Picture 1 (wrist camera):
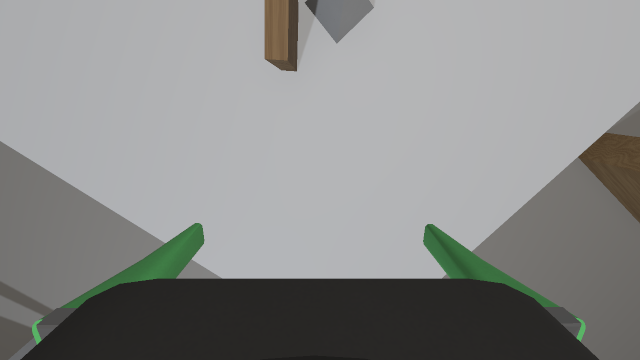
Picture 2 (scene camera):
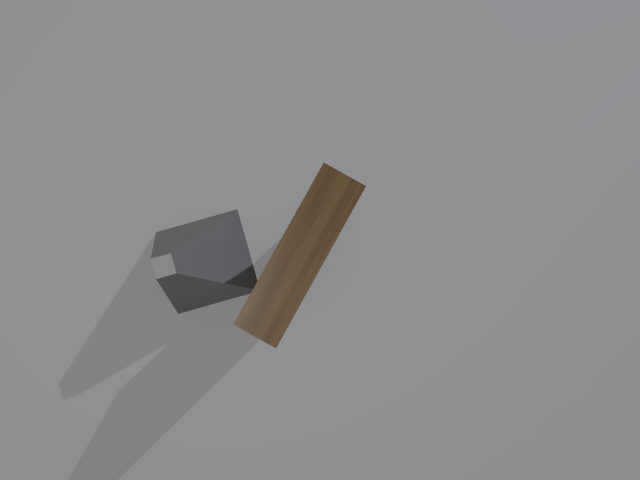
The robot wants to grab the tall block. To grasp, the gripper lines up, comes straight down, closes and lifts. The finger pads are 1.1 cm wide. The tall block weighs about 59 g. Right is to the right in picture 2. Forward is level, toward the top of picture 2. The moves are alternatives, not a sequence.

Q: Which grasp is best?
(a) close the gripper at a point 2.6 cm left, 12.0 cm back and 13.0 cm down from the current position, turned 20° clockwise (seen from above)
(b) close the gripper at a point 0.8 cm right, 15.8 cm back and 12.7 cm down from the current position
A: (a)
